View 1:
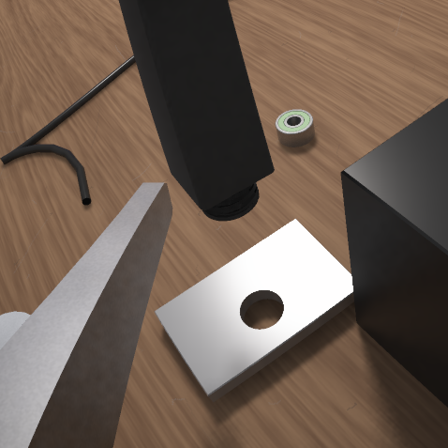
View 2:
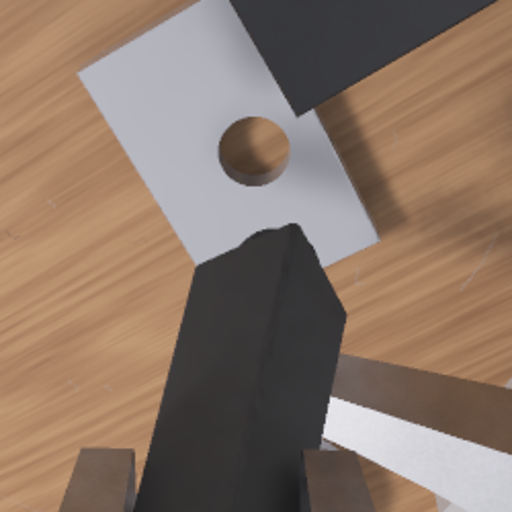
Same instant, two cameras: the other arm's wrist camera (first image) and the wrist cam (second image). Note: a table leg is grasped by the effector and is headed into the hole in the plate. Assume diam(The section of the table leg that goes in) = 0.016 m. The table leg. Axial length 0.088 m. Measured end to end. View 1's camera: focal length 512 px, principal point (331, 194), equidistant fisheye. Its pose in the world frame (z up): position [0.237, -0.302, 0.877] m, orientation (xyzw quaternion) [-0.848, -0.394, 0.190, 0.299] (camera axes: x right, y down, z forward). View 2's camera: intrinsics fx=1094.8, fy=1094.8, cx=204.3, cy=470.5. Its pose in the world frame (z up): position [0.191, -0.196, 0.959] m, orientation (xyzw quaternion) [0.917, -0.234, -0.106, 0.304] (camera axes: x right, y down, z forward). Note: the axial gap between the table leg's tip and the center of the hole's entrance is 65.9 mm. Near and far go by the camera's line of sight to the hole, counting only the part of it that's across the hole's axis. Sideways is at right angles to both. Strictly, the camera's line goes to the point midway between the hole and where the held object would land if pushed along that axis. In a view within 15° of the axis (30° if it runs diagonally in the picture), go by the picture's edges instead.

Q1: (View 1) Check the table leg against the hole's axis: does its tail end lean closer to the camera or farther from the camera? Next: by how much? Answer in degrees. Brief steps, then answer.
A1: If it were straight, the table leg would be seen about 44° from end-on
It's seen about 49° from end-on
Its tail end leans 49 - 44 = 5° farther from the camera, so its tip points closer to the camera
Answer: 5 degrees farther
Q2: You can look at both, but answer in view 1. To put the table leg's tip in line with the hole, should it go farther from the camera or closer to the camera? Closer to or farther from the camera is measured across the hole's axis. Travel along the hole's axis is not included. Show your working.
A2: View 1: tip at (230, 200), hole at (261, 309)
View 2: tip at (277, 266), hole at (254, 152)
Let g be the gap along the axis, d the offset away from view 1's camera, and s the offset to the right in view 1
s ≈ 3.0 mm
In view 1 it looks 28.7 mm out along the axis: 0.52 g + 0.86 d - 0.01 s = 28.7
In view 2 it looks 5.1 mm across the axis (right is positive): -0.96 d - 0.27 s = 5.1
Solving: g = 65.4 mm, d = -6.2 mm
Answer: farther
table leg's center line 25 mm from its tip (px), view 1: (205, 121)
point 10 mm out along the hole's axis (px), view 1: (256, 295)
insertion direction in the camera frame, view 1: [0.09, 0.66, 0.75]
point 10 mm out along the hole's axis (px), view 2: (253, 169)
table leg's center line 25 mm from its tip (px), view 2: (260, 336)
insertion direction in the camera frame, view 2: [0.05, -0.61, 0.79]
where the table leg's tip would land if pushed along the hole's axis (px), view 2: (277, 133)
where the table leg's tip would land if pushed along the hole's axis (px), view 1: (274, 319)
